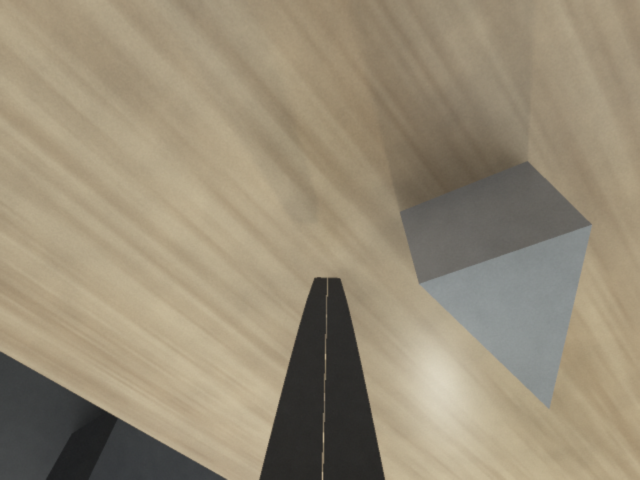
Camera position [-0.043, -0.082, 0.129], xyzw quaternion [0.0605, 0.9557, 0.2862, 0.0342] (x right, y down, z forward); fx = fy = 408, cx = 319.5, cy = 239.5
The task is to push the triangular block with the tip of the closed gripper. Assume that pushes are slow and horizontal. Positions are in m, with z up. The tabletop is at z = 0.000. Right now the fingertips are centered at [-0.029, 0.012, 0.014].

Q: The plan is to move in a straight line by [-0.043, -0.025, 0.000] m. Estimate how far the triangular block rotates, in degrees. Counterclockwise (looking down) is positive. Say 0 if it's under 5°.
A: -33
